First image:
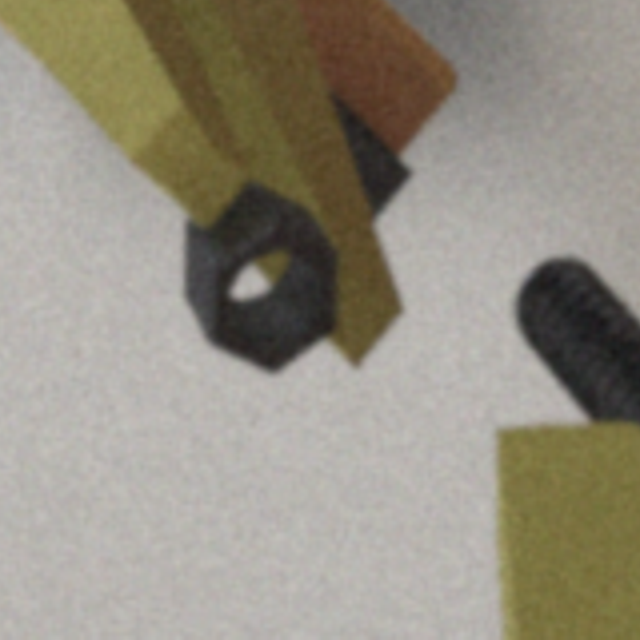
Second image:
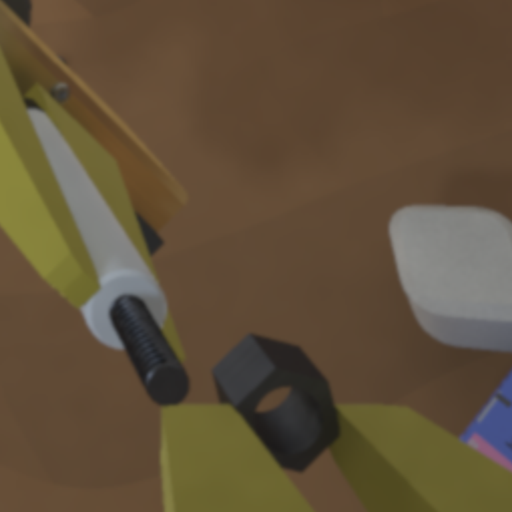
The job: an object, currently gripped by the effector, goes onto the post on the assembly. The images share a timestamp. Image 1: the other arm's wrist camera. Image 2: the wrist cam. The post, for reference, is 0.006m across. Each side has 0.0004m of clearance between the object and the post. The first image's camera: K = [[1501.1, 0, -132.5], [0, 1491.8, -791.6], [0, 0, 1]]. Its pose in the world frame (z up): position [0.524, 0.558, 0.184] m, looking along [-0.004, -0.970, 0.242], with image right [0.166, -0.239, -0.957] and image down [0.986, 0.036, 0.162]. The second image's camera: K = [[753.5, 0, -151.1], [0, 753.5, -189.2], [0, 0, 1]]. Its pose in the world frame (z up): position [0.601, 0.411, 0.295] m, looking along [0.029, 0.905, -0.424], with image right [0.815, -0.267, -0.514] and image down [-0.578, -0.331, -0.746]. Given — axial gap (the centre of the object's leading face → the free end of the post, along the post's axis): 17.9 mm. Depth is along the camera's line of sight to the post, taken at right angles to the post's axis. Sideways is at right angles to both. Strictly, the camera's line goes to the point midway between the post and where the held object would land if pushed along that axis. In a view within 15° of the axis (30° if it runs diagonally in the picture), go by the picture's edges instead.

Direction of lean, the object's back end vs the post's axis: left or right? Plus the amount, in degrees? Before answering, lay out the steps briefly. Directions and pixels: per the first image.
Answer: Leading end at (276, 301)
10 mm back along its center line: (220, 207)
If it were straight, that would be at (219, 208)
The difference has a component of 0.9 px right
At about 13.27 px/mm, that's 0.9 / 13.27 = 0.1 mm
Its back end leans asin(0.1 / 10) = 1° that way, so its leading end points left
So: Right, 1°
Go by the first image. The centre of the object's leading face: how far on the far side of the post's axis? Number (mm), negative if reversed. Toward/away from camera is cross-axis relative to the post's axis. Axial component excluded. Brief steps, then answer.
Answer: The first image: leading end at (276, 301), post at (556, 302)
The second image: leading end at (259, 380), post at (168, 386)
Let g be the gap along the axis, d the offset away from the first image's camera, and s the offset to the right in the first image
s ≈ -14.5 mm
In the first image it looks 11.1 mm out along the axis: 0.73 g - 0.68 d - 0.06 s = 11.1
In the second image it looks 8.7 mm across the axis (right is positive): 0.94 d - 0.34 s = 8.7
Solving: g = 17.7 mm, d = 4.0 mm
So: 4.0
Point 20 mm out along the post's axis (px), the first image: (385, 104)
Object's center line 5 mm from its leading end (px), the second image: (288, 419)
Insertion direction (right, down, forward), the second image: [-0.01, -0.02, 1.00]
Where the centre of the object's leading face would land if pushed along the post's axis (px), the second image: (182, 272)
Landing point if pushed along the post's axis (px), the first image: (409, 520)
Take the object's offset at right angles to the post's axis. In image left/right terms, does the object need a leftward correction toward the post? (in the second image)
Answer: Yes
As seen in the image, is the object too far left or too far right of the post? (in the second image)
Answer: Too far right
